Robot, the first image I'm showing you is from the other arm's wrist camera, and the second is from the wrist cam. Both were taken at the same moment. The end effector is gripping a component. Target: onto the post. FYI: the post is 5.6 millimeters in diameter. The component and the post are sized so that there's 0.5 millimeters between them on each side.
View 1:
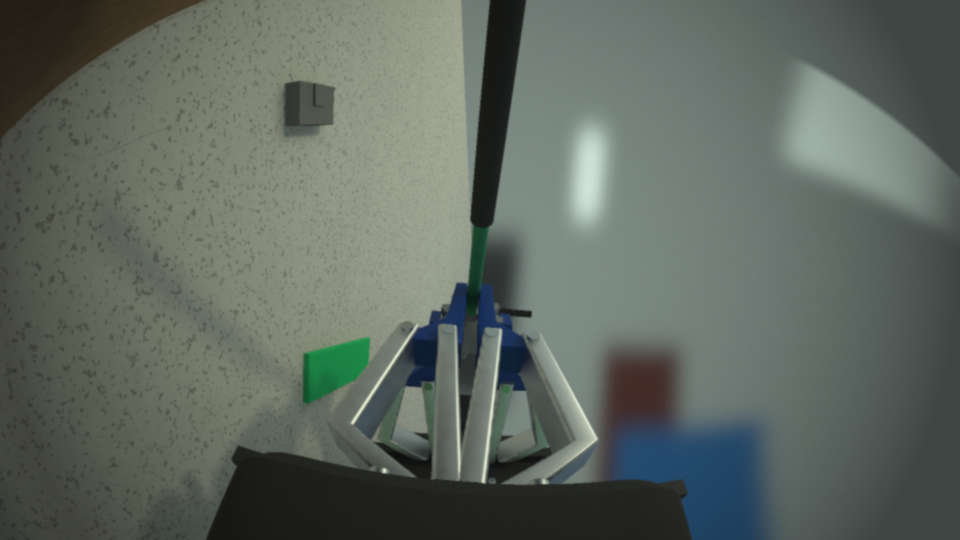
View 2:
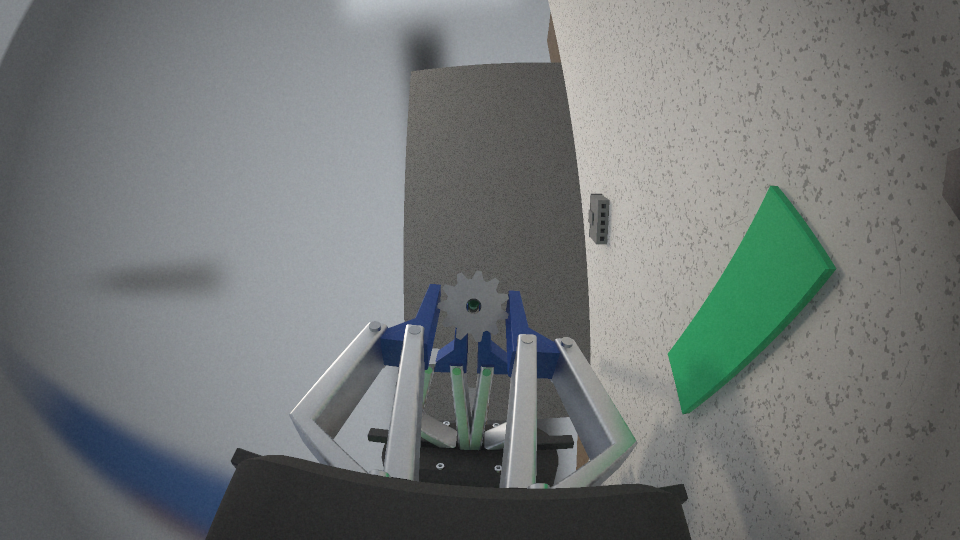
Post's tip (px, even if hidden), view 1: (471, 311)
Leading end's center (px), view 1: (471, 316)
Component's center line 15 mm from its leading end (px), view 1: (469, 330)
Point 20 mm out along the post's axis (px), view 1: (469, 330)
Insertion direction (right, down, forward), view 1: [0.08, -0.60, -0.79]
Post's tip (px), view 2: (474, 301)
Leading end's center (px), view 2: (473, 307)
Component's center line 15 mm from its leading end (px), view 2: (473, 306)
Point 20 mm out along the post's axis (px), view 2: (474, 299)
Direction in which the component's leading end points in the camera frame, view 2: [-0.02, 0.13, 0.99]
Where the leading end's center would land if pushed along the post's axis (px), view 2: (473, 307)
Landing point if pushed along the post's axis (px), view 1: (471, 316)
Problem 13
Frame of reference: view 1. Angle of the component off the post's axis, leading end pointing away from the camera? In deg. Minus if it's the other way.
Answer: 0
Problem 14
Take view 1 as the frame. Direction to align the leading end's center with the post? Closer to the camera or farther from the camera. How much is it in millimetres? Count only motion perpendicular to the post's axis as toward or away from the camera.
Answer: Farther, 2.7 mm
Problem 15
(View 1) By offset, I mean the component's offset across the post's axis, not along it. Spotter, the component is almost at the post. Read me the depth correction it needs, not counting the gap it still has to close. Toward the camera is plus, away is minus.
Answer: -2.7 mm
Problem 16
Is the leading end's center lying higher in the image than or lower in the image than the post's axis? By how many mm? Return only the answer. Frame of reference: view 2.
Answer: Lower, 2.8 mm
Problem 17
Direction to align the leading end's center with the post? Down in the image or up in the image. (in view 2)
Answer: Up
